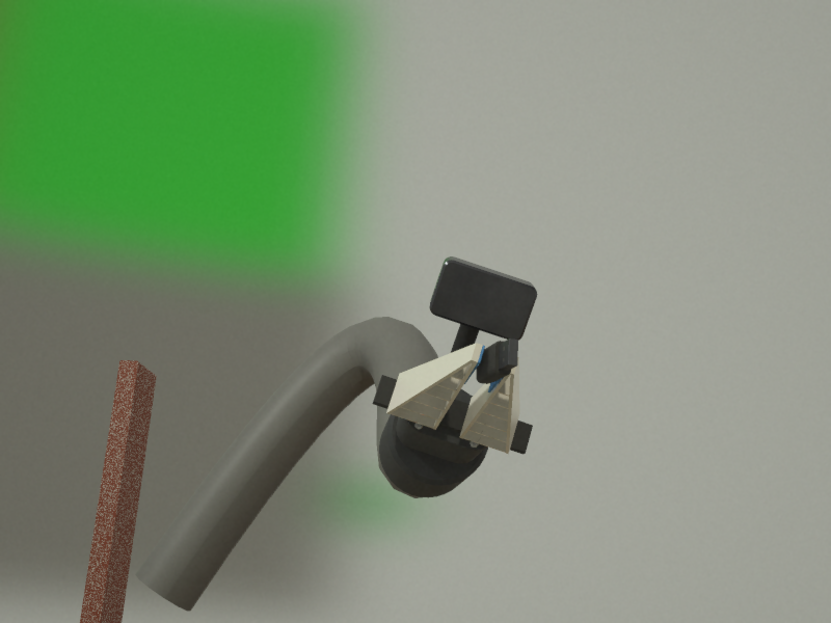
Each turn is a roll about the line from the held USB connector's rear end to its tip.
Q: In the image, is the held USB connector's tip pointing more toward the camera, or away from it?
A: Toward
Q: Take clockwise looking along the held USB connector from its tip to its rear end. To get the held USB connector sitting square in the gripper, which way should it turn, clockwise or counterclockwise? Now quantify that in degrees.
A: Clockwise, 14 degrees
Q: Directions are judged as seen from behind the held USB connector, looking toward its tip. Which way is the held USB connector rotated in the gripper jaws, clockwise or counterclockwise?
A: Clockwise
